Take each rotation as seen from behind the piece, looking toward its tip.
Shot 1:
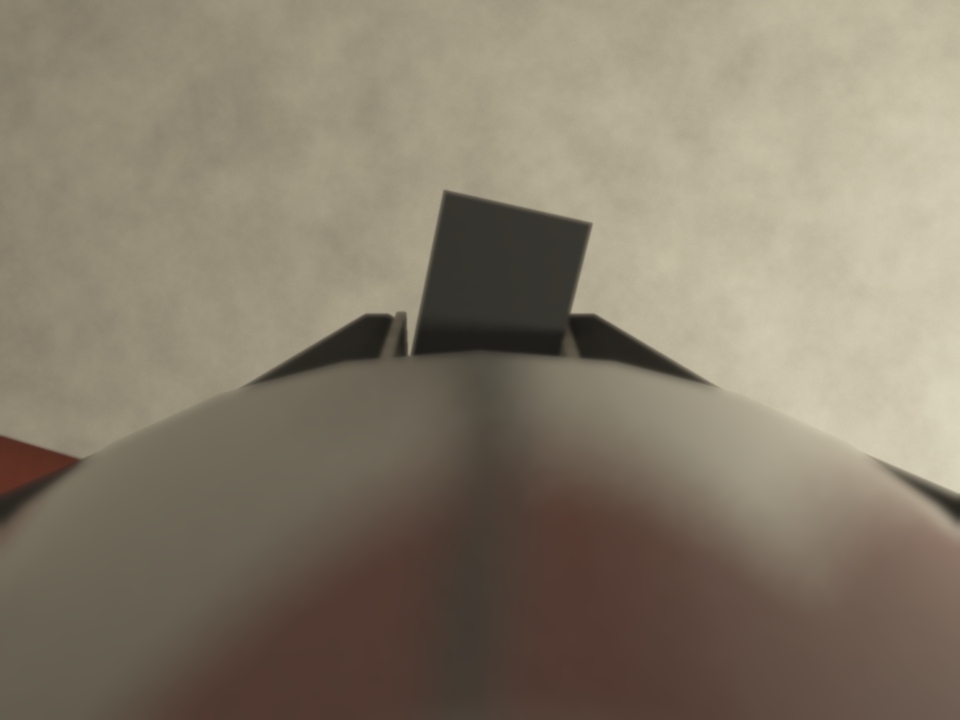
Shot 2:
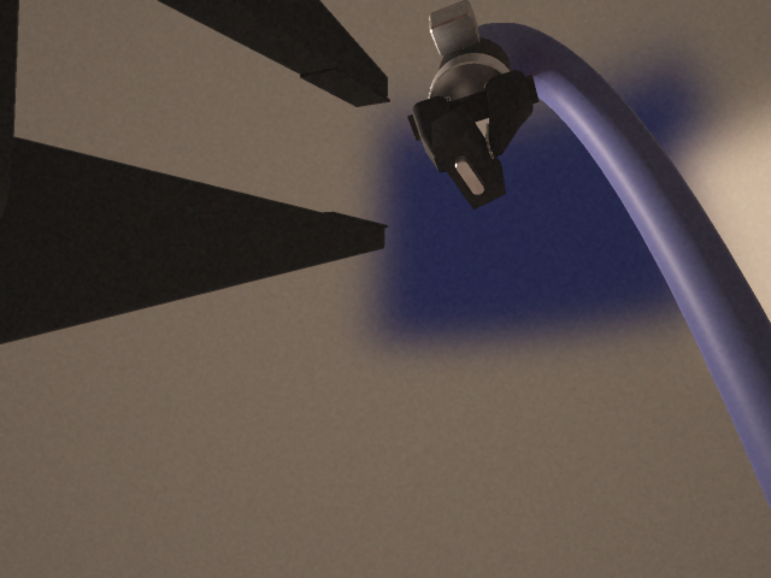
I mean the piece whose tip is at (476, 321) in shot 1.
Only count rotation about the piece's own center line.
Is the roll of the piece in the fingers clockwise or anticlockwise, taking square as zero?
clockwise

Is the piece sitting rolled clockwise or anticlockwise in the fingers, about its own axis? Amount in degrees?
clockwise, 12°
